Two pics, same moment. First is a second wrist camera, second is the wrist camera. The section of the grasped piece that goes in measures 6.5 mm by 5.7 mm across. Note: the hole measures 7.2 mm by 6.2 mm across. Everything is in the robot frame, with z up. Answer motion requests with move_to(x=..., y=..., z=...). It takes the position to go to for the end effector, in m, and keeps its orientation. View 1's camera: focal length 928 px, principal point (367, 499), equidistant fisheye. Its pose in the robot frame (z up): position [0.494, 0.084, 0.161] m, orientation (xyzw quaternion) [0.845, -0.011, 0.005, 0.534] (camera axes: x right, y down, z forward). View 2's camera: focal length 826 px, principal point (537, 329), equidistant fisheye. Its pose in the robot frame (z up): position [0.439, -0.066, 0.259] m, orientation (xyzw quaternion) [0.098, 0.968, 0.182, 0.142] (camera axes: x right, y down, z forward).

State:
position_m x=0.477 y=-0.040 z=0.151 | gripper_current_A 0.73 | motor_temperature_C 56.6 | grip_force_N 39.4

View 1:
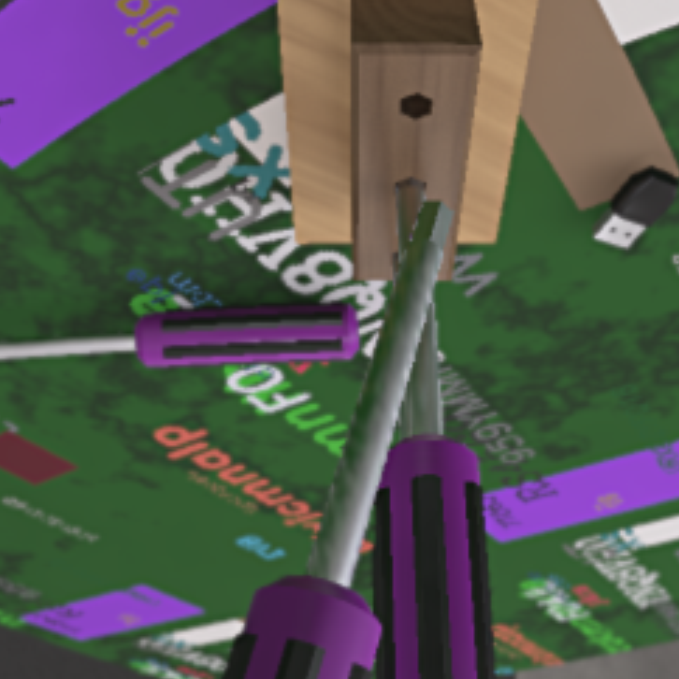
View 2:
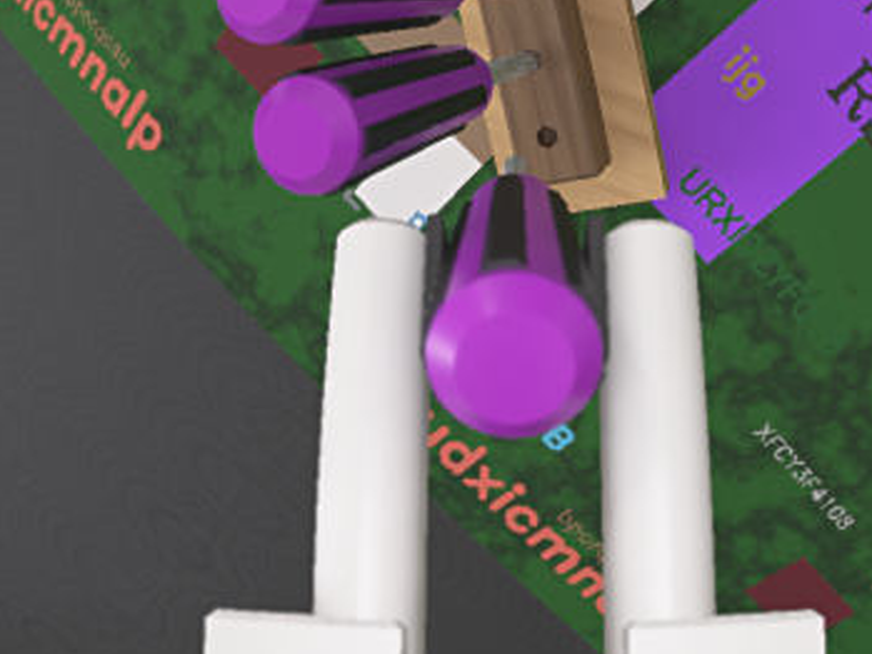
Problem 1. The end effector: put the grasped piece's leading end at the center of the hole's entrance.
move_to(x=0.475, y=-0.042, z=0.120)
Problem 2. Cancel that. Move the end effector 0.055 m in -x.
move_to(x=0.422, y=-0.040, z=0.151)
